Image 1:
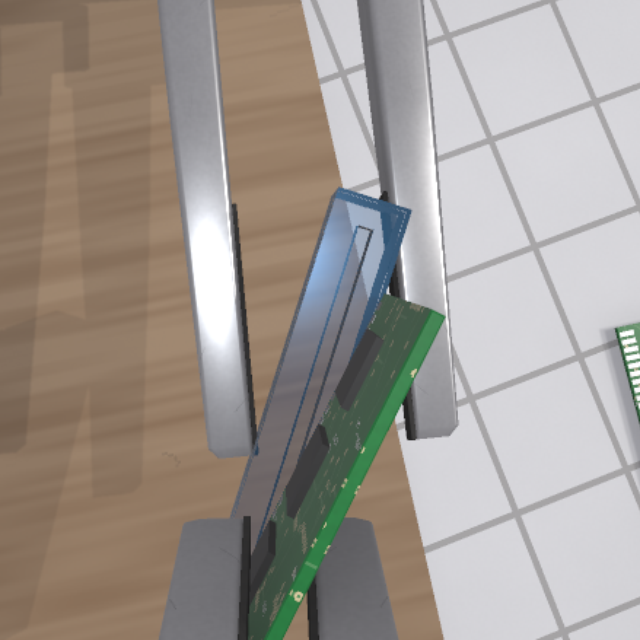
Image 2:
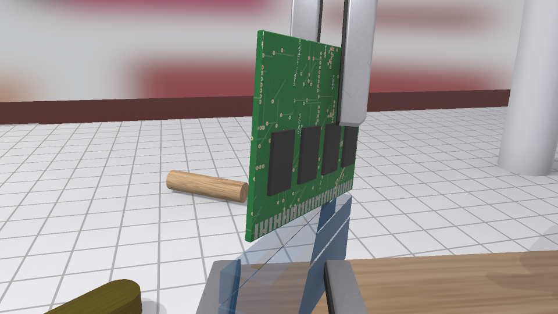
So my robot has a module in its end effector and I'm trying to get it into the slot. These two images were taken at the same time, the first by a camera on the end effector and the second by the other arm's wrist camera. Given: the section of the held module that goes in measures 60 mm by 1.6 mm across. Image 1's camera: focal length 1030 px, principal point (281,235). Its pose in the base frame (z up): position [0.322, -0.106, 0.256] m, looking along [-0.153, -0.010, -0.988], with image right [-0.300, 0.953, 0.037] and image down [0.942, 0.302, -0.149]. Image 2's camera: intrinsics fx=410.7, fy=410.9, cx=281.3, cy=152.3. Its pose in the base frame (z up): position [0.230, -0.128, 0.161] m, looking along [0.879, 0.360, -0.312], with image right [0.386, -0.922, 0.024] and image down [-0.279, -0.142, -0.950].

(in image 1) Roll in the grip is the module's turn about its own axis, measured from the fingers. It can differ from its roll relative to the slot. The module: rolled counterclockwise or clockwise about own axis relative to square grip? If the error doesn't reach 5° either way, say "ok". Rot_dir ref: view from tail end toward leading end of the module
clockwise
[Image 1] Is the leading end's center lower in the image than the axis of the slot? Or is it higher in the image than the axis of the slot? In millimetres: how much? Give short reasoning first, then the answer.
Leading end at (292,485), slot at (302,430)
Gap along the axis ≈ 1.3 mm
Pushed straight in, it lands at (292,483)
Its miss has a component of 53.1 px down in the image
Scale that way ≈ 7.08 px/mm
Offset = 53.1 / 7.08 = 7.5 mm
=> lower, 7.5 mm
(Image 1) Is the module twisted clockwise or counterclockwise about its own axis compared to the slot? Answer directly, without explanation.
clockwise
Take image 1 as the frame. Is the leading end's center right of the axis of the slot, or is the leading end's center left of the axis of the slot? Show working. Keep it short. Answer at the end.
Leading end at (292,485), slot at (302,430)
Gap along the axis ≈ 1.3 mm
Pushed straight in, it lands at (292,483)
Its miss has a component of 9.7 px left
Scale that way ≈ 7.05 px/mm
Offset = 9.7 / 7.05 = 1.4 mm
=> left
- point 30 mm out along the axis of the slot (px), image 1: (307,475)
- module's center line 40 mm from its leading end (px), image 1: (296,572)
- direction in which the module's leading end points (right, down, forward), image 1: [0.00, 0.02, 1.00]
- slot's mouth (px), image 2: (303,223)
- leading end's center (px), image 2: (309,209)
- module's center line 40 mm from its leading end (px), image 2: (322,68)
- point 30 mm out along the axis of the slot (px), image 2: (313,112)
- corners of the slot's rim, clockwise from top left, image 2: (250,266), (330,195), (336,196), (260,269)
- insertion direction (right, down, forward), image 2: [-0.07, 0.98, 0.19]
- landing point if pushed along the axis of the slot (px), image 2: (309,214)
